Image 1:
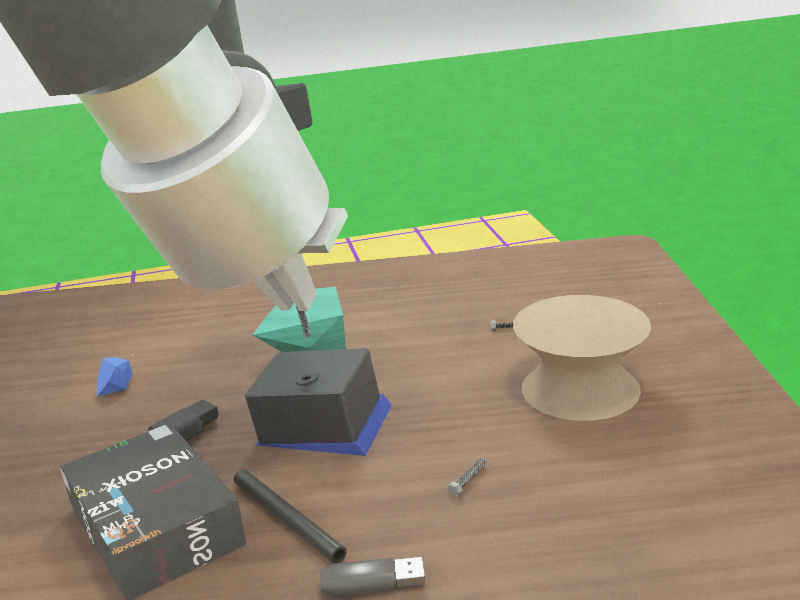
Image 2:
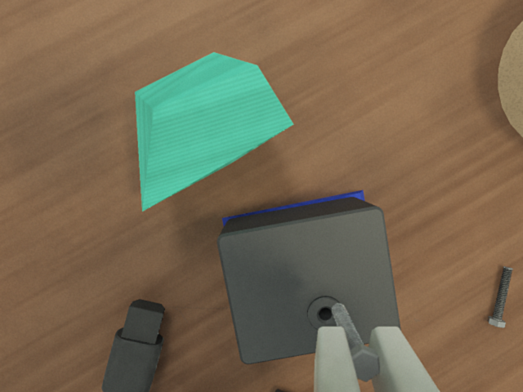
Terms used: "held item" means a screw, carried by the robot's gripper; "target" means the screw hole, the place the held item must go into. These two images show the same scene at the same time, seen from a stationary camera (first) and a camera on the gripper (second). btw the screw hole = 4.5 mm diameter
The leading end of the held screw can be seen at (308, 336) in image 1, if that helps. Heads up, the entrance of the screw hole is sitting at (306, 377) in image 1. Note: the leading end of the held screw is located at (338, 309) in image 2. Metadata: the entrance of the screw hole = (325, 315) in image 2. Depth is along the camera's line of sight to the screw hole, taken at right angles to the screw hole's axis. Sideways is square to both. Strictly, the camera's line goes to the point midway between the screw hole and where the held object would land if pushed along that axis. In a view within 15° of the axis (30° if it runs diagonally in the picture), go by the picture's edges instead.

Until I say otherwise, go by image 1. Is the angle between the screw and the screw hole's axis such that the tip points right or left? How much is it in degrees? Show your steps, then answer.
Tip at (308, 336)
10 mm back along its center line: (303, 319)
If it were straight, that would be at (303, 319)
The difference has a component of 0.3 px left
At about 1.94 px/mm, that's 0.3 / 1.94 = 0.2 mm
Its tail end leans asin(0.2 / 10) = 1° that way, so its tip points right
=> 1° right
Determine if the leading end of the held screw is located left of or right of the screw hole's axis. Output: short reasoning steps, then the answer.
Tip at (308, 336), screw hole at (306, 377)
Gap along the axis ≈ 18.7 mm
Pushed straight in, it lands at (316, 367)
Its miss has a component of 11.9 px right
Scale that way ≈ 1.91 px/mm
Offset = 11.9 / 1.91 = 6.2 mm
=> Right
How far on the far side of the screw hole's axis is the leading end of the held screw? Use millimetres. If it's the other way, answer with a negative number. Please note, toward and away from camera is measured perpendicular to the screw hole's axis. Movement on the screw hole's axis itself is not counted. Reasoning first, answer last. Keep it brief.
Image 1: tip at (308, 336), screw hole at (306, 377)
Image 2: tip at (338, 309), screw hole at (325, 315)
Let g be the gap along the axis, d the offset away from image 1's camera, and s the offset to the right in image 1
s ≈ 6.2 mm
In image 1 it looks 20.4 mm out along the axis: 0.9 g + 0.45 d = 20.4
In image 2 it looks -0.1 mm out along the axis: 0.45 g - 0.86 d - 0.24 s = -0.1
Solving: g = 18.6 mm, d = 8.1 mm
=> 8.1
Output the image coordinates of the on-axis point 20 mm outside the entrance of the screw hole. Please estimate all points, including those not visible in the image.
(297, 343)
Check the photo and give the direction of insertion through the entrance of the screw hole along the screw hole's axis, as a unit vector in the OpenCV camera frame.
[0.19, 0.90, 0.39]
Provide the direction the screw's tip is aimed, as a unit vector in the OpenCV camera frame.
[0.21, 0.90, 0.38]
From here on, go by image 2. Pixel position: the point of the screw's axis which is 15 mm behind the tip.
(350, 336)
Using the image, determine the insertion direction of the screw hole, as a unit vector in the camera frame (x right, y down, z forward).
[0.00, -0.11, 0.99]
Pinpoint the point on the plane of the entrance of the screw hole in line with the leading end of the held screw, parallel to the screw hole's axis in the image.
(326, 285)
